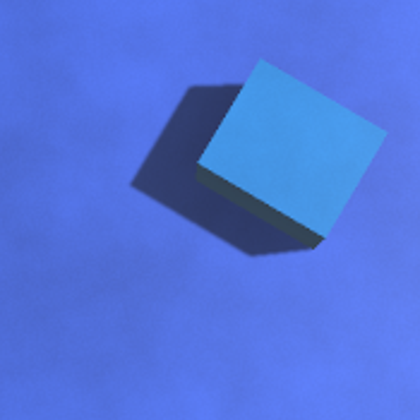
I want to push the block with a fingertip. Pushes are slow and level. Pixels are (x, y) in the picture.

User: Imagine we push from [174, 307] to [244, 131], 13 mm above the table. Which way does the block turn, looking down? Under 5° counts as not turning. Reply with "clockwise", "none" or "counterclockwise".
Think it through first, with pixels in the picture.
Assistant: In the picture, it goes mostly up.
The center of mass is at [287, 157].
The push's line passes left of the center of mass.
Pushing up, left of the center of mass, turns it clockwise.
Answer: clockwise
